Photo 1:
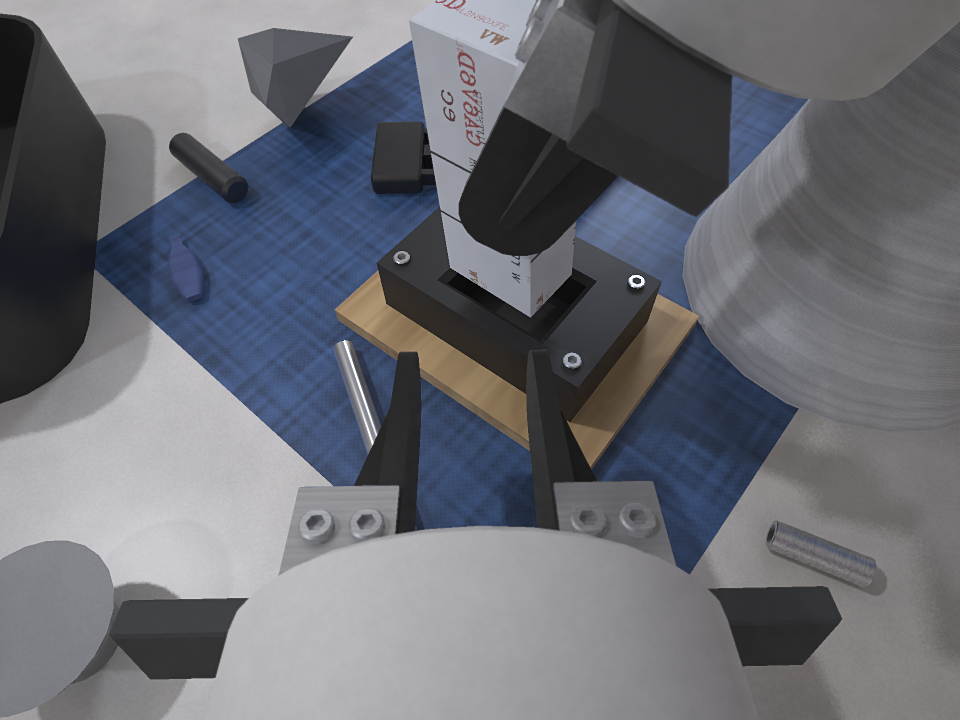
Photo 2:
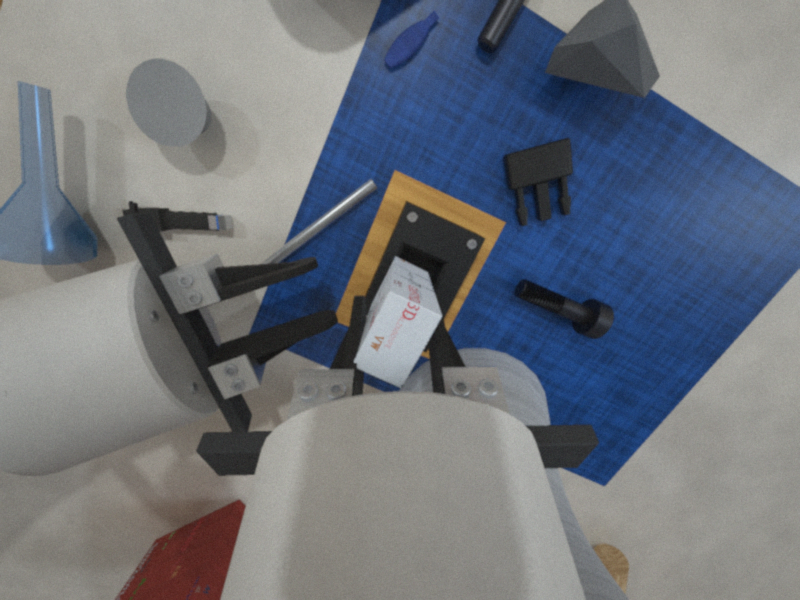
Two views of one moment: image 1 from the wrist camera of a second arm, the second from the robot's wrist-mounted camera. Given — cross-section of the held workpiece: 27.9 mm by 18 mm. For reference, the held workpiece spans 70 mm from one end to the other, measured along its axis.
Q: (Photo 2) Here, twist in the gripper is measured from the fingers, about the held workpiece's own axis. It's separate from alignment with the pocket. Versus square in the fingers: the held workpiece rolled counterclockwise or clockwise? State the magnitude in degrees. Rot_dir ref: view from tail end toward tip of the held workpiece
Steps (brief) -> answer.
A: Across its tip, its midline runs from (383, 280) to (414, 296)
Square in the fingers, that would run from (381, 288) to (416, 288)
So it's rolled about 27° clockwise
Final answer: clockwise, 27 degrees
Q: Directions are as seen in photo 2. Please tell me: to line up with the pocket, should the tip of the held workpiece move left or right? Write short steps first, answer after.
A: Tip at (399, 288), pocket at (411, 284)
Gap along the axis ≈ 11.2 mm
Pushed straight in, it lands at (399, 282)
Its miss has a component of 12.0 px left
Scale that way ≈ 1.85 px/mm
Offset = 12.0 / 1.85 = 6.5 mm
Final answer: right
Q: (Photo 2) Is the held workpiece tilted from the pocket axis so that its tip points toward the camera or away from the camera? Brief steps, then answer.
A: If it were straight, the held workpiece would be seen about 17° from end-on
It's seen about 14° from end-on
Its tail end leans 17 - 14 = 3° toward the camera, so its tip points away from the camera
Final answer: away
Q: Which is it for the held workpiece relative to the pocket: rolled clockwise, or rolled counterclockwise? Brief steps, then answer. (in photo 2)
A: Across its tip, its midline runs from (383, 280) to (414, 296)
Matched to the pocket, that would run from (382, 281) to (415, 295)
So it's rolled about 2° clockwise
Final answer: clockwise
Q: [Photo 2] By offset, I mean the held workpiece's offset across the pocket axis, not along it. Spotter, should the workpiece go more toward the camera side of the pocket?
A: No
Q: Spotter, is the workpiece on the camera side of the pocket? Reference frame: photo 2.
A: Yes
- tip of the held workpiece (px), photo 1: (510, 271)
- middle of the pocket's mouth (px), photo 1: (516, 280)
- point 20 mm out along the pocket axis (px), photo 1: (519, 232)
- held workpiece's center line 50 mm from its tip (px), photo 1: (503, 113)
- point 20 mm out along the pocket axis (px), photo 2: (412, 295)
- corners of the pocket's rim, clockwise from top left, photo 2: (404, 246), (444, 264), (418, 318), (378, 302)
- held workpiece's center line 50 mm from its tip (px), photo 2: (397, 321)
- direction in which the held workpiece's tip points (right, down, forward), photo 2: [0.01, -0.27, 0.96]
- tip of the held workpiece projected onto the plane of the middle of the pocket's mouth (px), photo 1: (509, 297)
